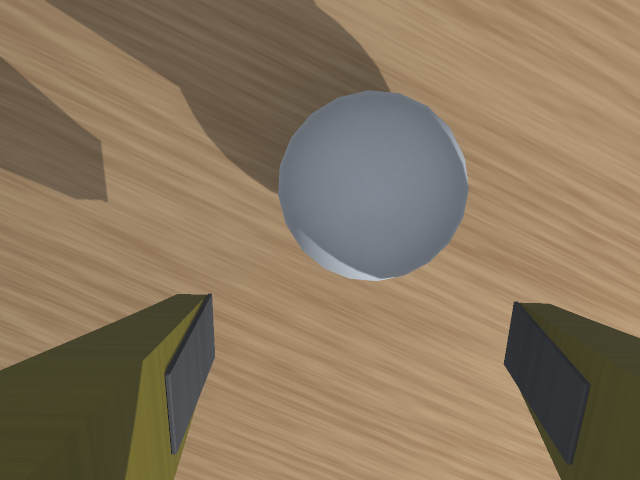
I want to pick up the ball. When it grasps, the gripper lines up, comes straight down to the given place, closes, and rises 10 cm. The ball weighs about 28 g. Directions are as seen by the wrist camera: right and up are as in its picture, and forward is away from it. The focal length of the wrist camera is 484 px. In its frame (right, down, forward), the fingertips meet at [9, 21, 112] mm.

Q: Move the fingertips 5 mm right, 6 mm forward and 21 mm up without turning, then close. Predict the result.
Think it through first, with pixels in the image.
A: Open fingertips: [240, 234] and [520, 241]
Their height above the table: 26 mm
Way in: clear.
The fingers overlap it by 19 mm from their tips.
Width at the pads: 42 mm
Once gripped, the pads press on it about 15° from head-on.
Weight: about 28 g
Center of mass: [371, 187], 12 mm horizontally from the middle of where it's gripped
The pads can hold that.
Answer: It's held firmly, and lifts cleanly.
